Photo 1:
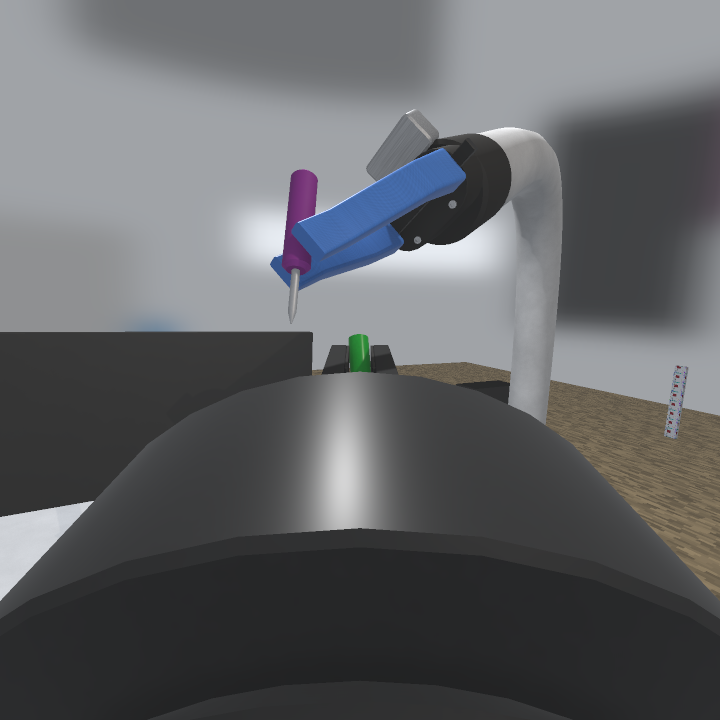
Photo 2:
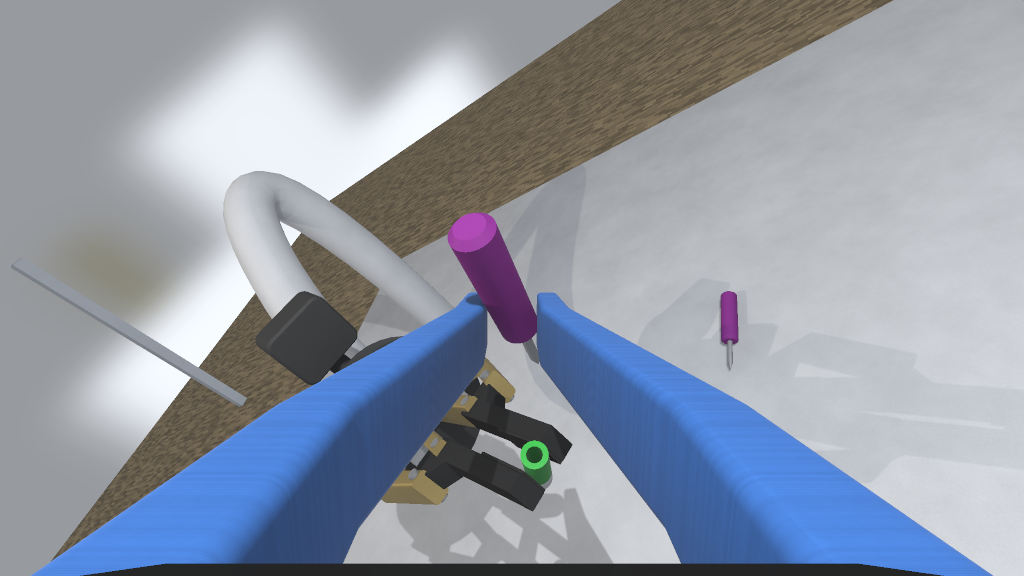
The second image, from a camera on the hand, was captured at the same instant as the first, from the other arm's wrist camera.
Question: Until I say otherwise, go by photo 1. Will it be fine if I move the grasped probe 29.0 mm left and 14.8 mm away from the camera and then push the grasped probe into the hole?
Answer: No. That move goes the wrong way. Tilt the grasped probe's back end 5 degrees left and 7 degrees away from the camera, pivoting on its tip. Move the grasped probe 29.0 mm right and 14.8 mm away from the camera. Then slide it straight in.
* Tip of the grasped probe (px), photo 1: (291, 323)
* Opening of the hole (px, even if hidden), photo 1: (358, 338)
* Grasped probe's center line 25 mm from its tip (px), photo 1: (295, 270)
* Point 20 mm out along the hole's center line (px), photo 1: (355, 300)
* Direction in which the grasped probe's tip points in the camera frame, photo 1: [-0.04, 0.96, -0.29]
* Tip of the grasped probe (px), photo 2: (538, 363)
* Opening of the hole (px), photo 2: (534, 454)
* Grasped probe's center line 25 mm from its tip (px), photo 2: (520, 328)
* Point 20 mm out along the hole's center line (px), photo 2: (528, 432)
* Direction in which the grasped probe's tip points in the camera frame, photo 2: [0.27, 0.56, 0.78]
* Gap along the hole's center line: 0.5 mm
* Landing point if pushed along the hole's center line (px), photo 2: (538, 364)
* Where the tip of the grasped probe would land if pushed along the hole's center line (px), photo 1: (291, 324)
